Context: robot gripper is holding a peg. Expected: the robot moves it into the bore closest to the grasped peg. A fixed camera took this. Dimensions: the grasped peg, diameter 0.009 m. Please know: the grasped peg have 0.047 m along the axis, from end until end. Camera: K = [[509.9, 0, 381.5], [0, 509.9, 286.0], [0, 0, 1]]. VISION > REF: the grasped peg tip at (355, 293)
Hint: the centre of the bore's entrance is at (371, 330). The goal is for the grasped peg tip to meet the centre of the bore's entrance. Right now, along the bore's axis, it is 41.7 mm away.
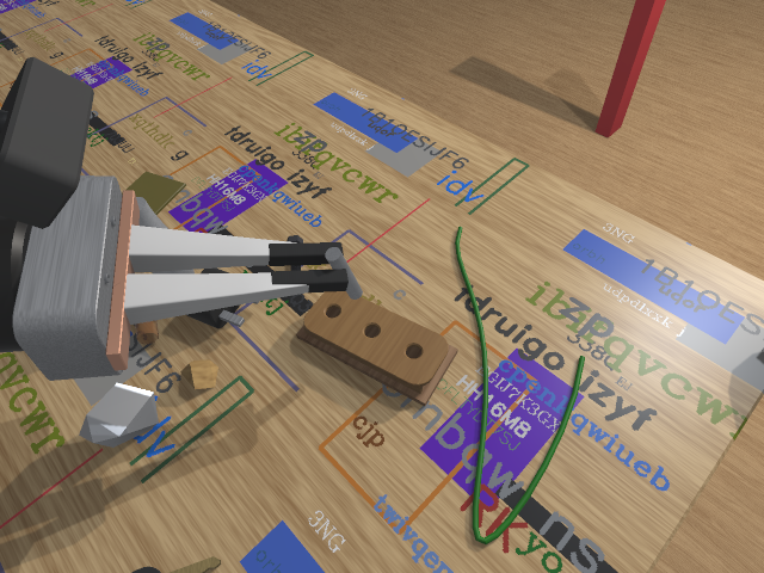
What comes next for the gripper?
Swing the peg's top 10 degrees right and 7 degrees farther from the camera, pivoting on its tip. Shift the peg 6 mm right and 2 mm closer to the camera. Then slide it straight in.

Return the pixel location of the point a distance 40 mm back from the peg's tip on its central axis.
(336, 260)

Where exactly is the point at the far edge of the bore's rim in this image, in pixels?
(370, 323)

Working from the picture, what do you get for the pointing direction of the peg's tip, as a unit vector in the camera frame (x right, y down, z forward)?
[0.22, 0.48, 0.85]

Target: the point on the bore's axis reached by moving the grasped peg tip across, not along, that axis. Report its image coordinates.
(366, 294)

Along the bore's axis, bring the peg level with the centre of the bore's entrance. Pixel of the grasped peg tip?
(362, 329)

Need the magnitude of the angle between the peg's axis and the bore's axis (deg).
12 degrees
